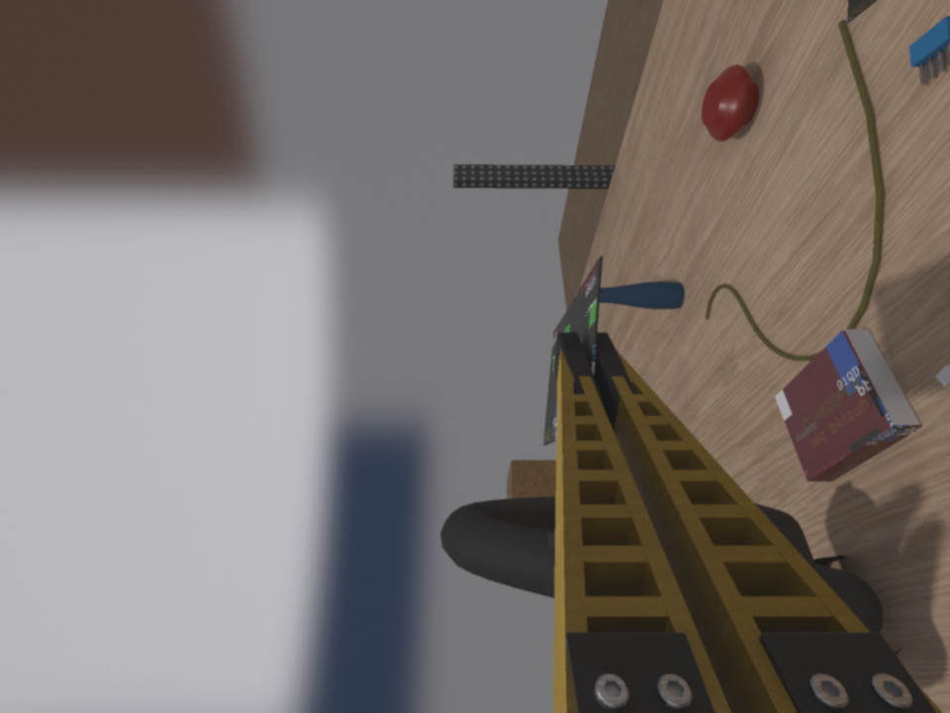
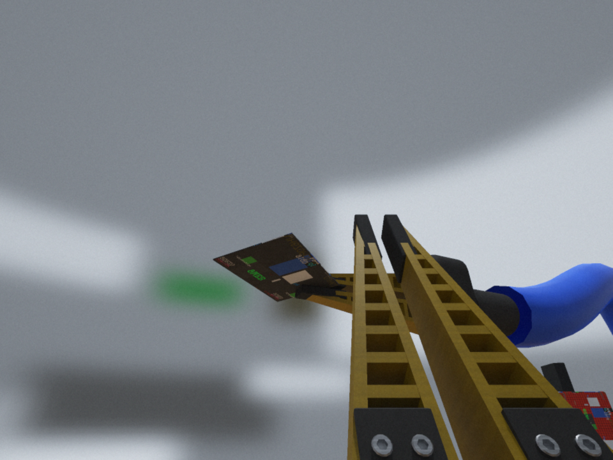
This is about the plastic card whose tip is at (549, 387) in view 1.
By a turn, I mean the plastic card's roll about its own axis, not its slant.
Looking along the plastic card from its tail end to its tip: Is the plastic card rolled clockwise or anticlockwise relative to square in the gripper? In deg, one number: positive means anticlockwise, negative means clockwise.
-7.2

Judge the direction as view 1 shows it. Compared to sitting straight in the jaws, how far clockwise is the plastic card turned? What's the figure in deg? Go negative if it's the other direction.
+7.2

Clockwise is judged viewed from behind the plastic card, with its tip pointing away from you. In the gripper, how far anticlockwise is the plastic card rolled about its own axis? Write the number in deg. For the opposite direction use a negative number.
-7.2
